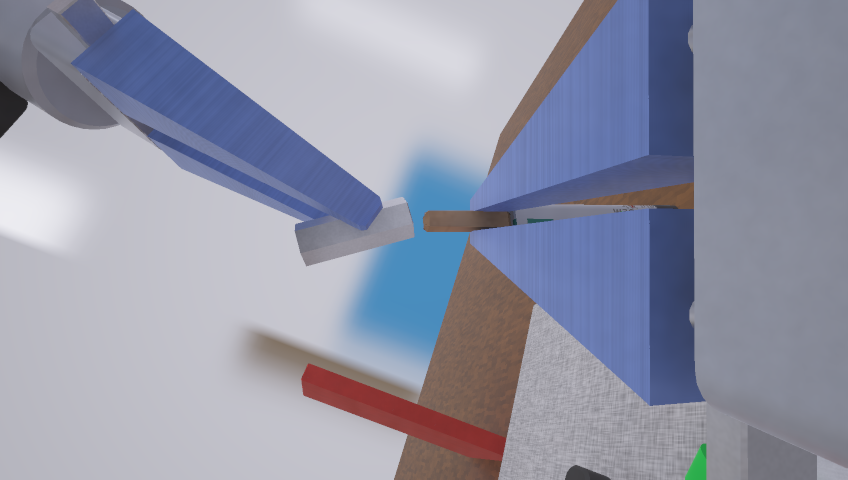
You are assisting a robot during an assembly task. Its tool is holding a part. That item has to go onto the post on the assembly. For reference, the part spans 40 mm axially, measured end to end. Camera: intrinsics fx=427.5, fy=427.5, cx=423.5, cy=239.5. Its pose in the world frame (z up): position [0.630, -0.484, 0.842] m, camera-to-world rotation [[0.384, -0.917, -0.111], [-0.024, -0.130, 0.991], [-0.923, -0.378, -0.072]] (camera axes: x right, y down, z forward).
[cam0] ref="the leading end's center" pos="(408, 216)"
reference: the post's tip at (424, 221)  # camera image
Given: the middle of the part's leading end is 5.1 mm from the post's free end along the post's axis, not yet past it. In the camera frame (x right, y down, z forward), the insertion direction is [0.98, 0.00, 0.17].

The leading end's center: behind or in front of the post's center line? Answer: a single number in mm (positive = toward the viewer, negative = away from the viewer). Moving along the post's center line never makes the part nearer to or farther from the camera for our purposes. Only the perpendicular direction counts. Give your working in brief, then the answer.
Leading end at (408, 216), post at (424, 221)
Gap along the axis ≈ 5.1 mm
Pushed straight on, it lands at (422, 216)
Its miss has a component of 1.5 px away from the viewer
Scale that way ≈ 0.47 px/mm
Offset = 1.5 / 0.47 = 3.2 mm
So: -3.2
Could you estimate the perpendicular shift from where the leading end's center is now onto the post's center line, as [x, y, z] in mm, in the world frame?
[-1.1, -3.2, -0.9]
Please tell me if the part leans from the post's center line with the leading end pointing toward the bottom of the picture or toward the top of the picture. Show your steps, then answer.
Leading end at (408, 216)
30 mm back along its center line: (327, 237)
If it were straight, that would be at (324, 216)
The difference has a component of 21.7 px toward the bottom of the picture
At about 2.82 px/mm, that's 21.7 / 2.82 = 7.7 mm
Its back end leans asin(7.7 / 30) = 15° that way, so its leading end points toward the top of the picture
So: up
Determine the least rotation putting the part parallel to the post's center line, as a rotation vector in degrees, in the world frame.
[-2, 15, 2]
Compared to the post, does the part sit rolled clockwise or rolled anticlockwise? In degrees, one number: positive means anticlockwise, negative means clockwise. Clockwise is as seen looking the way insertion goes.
+22
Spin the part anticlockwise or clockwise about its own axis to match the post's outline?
clockwise
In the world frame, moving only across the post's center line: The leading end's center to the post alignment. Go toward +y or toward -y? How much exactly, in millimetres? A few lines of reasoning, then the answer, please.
Move toward the bottom of the picture ≈ 1.6 mm, along [-0.92, -0.08, -0.38]
Move away from the viewer ≈ -3.1 mm, along [-0.13, 0.99, 0.11]
y: 1.6 × -0.08 + -3.1 × 0.99 = -3.2 mm
So: -y, 3.2 mm
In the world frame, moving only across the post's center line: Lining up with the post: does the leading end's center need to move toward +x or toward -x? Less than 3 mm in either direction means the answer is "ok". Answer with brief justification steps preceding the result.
Move toward the bottom of the picture ≈ 1.6 mm, along [-0.92, -0.08, -0.38]
Move away from the viewer ≈ -3.1 mm, along [-0.13, 0.99, 0.11]
x: 1.6 × -0.92 + -3.1 × -0.13 = -1.1 mm
So: ok
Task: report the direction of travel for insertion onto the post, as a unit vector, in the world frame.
[0.36, 0.15, -0.92]
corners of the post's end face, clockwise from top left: (424, 211), (425, 225), (423, 230), (422, 216)
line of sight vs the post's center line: 80°
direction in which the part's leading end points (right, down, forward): [0.95, -0.26, 0.16]
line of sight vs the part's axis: 82°
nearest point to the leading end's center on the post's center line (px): (410, 221)
